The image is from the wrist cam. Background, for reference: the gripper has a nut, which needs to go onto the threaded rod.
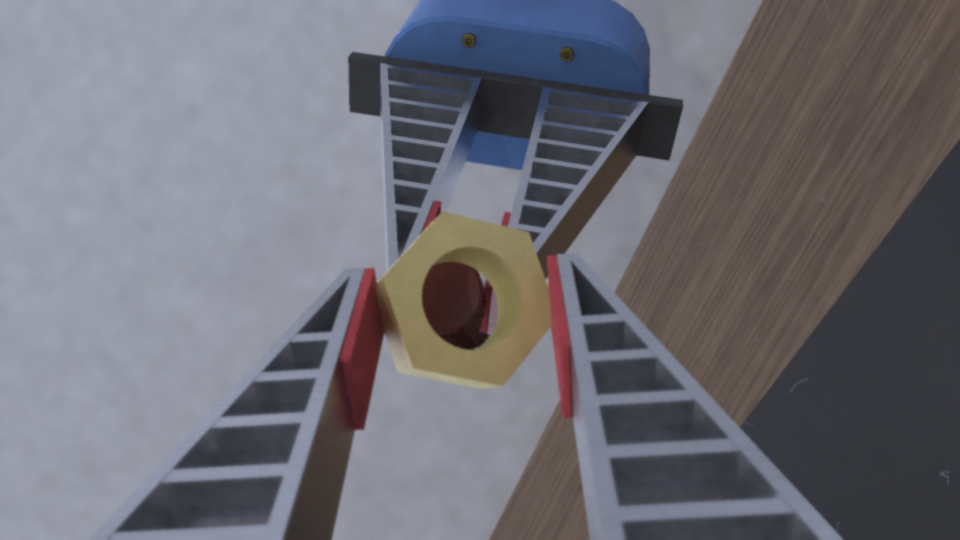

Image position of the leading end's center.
(452, 308)
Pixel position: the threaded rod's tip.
(440, 292)
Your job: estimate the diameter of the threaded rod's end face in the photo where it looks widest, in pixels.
79 px
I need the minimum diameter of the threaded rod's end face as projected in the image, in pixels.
77 px
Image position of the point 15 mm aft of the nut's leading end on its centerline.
(470, 299)
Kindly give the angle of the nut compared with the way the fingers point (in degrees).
41°
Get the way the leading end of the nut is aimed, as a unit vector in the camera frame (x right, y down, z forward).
[-0.27, 0.17, 0.95]
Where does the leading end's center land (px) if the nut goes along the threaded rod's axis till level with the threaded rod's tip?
(455, 312)
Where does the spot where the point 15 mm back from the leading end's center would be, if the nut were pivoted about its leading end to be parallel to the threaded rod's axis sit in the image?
(445, 299)
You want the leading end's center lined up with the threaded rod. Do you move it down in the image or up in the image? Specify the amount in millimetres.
Up, 4.6 mm
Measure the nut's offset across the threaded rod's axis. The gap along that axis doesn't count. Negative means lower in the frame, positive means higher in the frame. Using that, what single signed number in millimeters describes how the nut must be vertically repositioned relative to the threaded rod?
+4.6 mm
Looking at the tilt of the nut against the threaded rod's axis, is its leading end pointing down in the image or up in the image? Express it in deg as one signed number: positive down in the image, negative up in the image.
0
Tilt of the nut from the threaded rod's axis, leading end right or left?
Left
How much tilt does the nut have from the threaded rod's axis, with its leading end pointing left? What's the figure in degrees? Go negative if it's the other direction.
19
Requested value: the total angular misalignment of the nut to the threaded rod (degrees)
19°
